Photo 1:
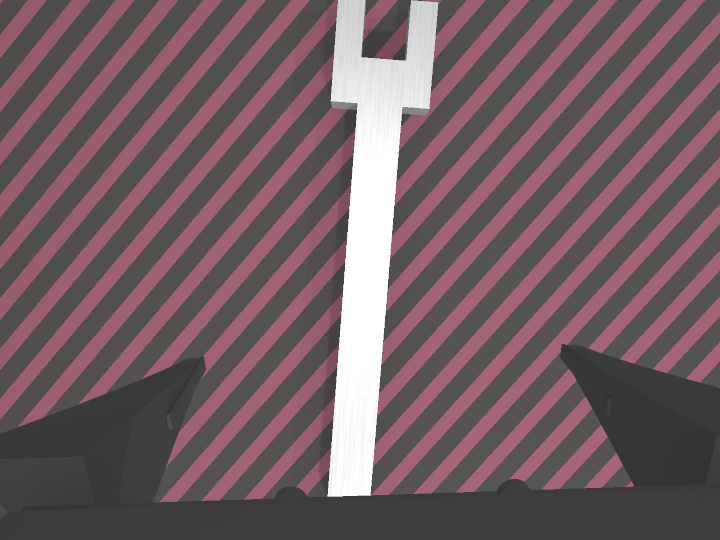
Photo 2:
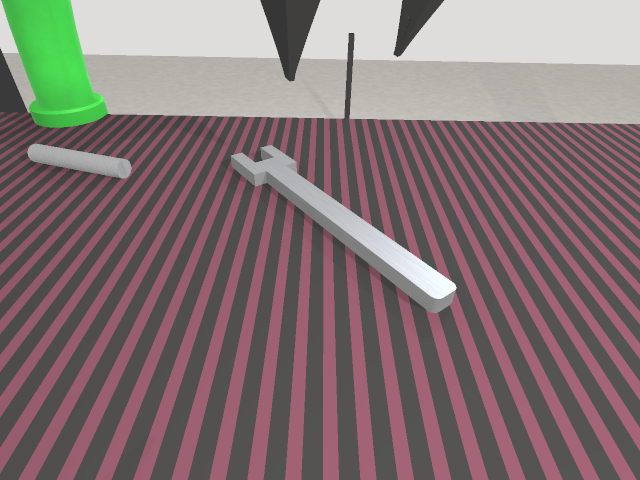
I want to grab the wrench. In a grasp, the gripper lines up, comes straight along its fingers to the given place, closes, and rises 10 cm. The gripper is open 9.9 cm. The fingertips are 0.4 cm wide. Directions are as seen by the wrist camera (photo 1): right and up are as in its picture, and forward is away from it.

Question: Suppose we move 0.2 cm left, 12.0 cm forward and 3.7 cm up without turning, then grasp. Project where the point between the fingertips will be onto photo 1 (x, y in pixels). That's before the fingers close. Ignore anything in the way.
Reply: [369, 246]

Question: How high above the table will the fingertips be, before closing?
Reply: 0.8 cm

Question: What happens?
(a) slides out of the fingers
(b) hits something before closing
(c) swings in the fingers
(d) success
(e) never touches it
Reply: d

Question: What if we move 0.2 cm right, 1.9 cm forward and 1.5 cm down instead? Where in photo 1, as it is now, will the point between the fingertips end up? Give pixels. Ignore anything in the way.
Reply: [385, 394]

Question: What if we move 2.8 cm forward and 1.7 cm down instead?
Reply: [378, 393]
